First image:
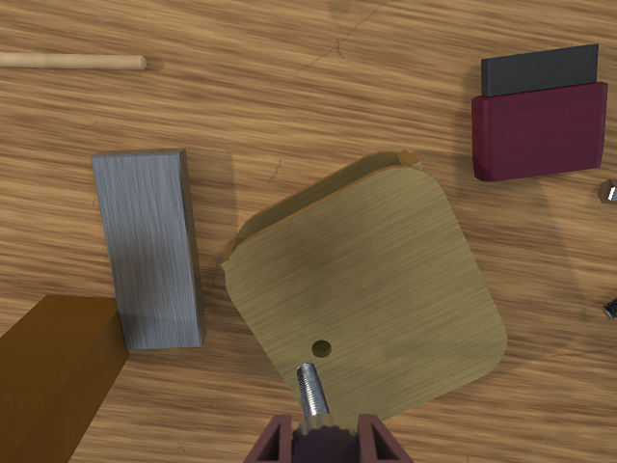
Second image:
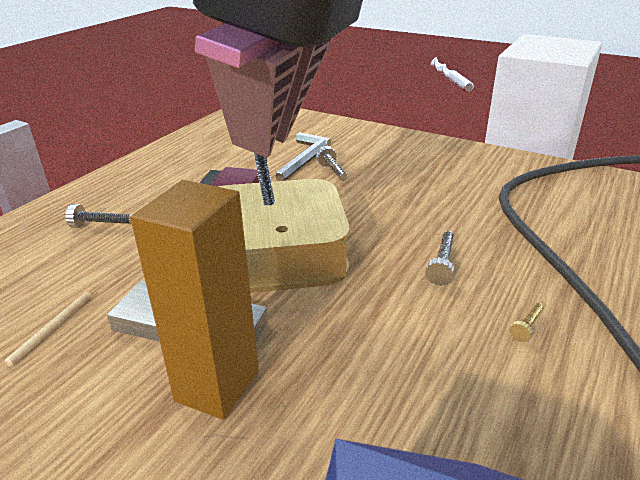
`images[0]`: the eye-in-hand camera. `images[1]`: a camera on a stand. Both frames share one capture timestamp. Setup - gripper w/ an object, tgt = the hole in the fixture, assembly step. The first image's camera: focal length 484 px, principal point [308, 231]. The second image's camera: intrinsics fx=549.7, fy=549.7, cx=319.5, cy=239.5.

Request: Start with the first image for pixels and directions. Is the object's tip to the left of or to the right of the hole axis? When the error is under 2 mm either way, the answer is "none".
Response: Left

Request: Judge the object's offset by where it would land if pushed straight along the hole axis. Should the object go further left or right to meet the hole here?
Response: right

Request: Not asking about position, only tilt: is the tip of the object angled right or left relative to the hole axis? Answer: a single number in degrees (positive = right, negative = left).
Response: -5

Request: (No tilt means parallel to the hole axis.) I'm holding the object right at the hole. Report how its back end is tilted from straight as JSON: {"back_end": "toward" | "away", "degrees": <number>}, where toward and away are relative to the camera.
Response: {"back_end": "toward", "degrees": 9}

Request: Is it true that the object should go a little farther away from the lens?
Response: Yes
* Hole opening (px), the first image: [321, 349]
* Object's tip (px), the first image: [307, 371]
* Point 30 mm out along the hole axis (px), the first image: [327, 414]
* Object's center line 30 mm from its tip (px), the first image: [321, 434]
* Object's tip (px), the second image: [269, 203]
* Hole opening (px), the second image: [281, 229]
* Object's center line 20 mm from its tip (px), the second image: [262, 164]
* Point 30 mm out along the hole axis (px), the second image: [278, 176]
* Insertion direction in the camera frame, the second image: [0.02, 0.84, 0.55]
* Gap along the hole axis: 16.8 mm
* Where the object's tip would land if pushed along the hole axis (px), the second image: [271, 232]
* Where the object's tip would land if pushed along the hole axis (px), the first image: [305, 339]

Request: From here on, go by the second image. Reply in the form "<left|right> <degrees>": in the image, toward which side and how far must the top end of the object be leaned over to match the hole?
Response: right 6
